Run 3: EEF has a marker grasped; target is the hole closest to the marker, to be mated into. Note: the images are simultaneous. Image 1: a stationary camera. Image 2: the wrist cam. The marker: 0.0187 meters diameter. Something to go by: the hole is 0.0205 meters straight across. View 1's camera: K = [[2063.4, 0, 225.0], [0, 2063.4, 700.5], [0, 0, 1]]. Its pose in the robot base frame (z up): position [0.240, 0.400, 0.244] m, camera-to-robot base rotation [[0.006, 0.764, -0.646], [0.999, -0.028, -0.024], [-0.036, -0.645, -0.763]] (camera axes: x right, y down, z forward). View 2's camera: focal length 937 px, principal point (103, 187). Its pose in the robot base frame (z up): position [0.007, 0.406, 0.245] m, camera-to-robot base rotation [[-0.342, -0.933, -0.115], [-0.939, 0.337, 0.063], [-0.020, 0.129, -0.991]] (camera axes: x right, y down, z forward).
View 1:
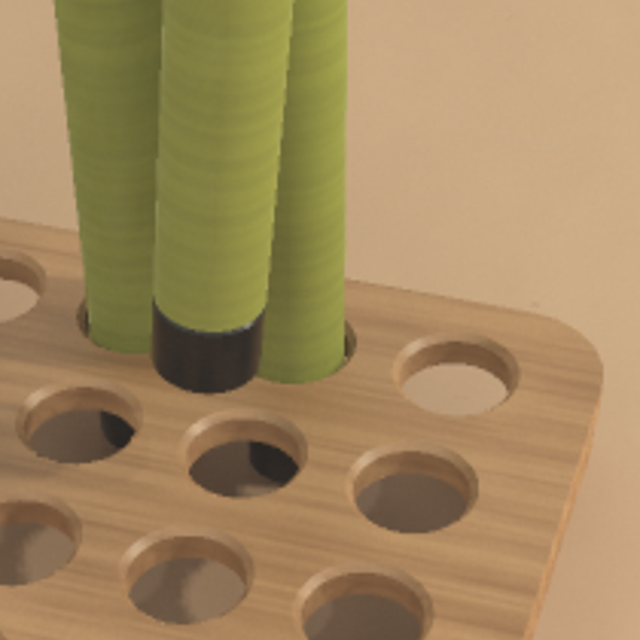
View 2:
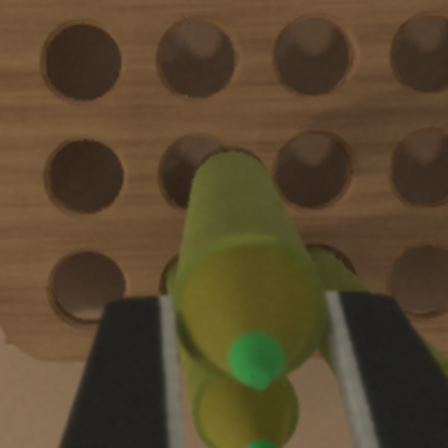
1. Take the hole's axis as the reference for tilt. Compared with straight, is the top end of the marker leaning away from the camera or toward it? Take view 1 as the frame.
Toward

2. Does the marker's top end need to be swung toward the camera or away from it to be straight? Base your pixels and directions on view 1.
The top end needs to be swung away from the camera.

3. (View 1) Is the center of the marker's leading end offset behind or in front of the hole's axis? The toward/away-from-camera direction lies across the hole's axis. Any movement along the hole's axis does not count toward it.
Behind

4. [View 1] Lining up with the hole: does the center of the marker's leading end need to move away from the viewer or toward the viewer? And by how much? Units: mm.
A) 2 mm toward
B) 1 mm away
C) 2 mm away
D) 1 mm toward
A

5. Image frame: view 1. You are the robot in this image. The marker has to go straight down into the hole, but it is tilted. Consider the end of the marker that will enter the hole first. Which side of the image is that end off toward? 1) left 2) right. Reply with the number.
1

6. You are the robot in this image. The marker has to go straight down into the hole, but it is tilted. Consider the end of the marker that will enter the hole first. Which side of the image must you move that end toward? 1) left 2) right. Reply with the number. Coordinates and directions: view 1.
2
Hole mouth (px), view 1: (242, 452)
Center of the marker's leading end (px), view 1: (205, 360)
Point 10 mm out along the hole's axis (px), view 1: (240, 409)
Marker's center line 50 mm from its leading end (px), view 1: (221, 111)
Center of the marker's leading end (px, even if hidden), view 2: (230, 183)
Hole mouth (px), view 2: (200, 175)
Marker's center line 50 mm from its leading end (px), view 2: (235, 215)
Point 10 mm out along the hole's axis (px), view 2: (203, 179)
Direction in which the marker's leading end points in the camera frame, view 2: [0.12, -0.13, 0.98]
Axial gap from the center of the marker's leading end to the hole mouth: 20 mm
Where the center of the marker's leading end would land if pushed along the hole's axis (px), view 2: (222, 174)
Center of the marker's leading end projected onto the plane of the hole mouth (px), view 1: (210, 446)
